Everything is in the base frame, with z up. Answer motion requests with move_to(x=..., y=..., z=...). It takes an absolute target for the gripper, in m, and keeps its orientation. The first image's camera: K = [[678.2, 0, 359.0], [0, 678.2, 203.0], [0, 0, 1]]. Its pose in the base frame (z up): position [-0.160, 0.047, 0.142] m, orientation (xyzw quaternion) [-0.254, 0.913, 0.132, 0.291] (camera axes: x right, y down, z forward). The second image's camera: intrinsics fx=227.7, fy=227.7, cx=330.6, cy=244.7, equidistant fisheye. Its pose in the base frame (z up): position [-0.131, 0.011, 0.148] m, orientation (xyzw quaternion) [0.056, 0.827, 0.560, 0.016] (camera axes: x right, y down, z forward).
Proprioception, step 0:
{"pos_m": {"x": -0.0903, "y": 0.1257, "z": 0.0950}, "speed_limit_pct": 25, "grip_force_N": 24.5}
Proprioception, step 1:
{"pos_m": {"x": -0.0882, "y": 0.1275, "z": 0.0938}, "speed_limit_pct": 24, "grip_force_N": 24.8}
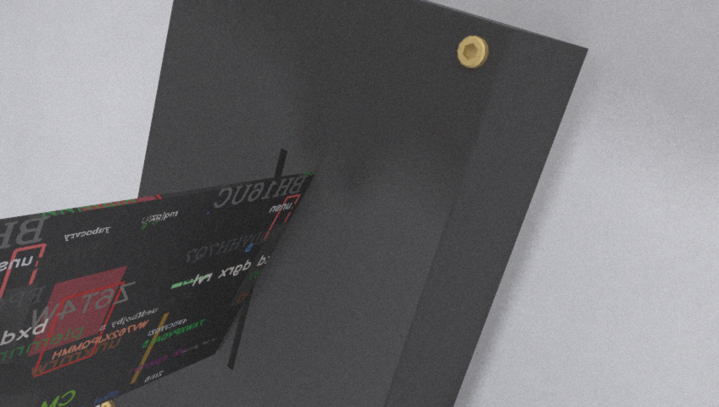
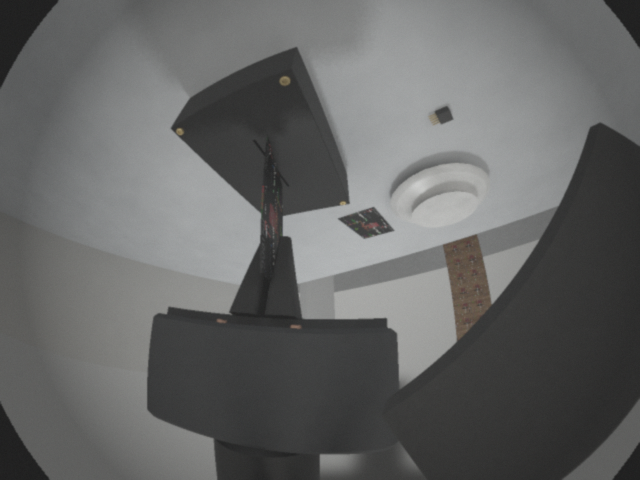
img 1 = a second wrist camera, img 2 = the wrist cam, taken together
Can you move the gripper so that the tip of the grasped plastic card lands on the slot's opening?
move_to(x=-0.0861, y=0.1279, z=0.0933)
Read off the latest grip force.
24.8 N
